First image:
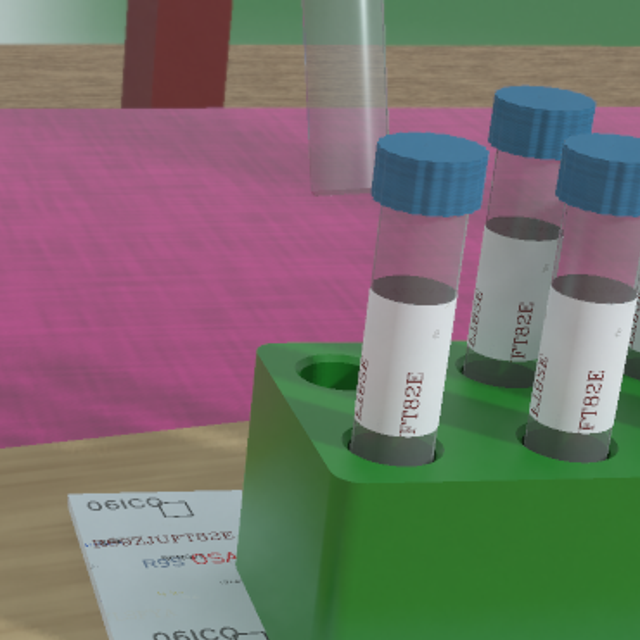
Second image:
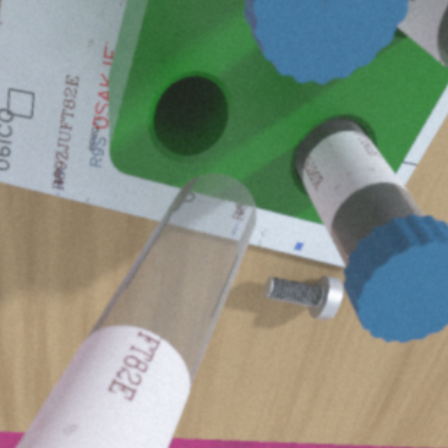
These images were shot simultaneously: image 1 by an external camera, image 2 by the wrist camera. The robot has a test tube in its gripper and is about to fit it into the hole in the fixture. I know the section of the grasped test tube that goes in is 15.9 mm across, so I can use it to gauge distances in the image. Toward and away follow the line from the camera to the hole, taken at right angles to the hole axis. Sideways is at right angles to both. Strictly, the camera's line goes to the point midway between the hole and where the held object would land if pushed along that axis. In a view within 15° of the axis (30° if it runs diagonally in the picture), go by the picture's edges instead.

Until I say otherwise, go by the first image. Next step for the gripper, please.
Tilt the test tube's rear end 9° right and 17° toward the camera, pivoting on its leading end. Shift the test tube 2 mm right and 3 mm away from the camera. Then slide it straight in.
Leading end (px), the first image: (350, 194)
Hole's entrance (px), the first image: (341, 371)
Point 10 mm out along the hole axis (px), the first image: (346, 327)
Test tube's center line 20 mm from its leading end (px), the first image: (346, 93)
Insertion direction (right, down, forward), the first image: [-0.05, 0.91, 0.41]
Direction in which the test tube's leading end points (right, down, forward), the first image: [0.06, 0.99, 0.11]
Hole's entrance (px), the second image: (191, 119)
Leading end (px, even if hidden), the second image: (214, 214)
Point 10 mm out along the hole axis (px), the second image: (195, 136)
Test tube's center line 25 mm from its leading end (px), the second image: (182, 278)
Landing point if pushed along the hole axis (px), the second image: (194, 135)
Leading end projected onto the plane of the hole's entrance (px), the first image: (329, 375)
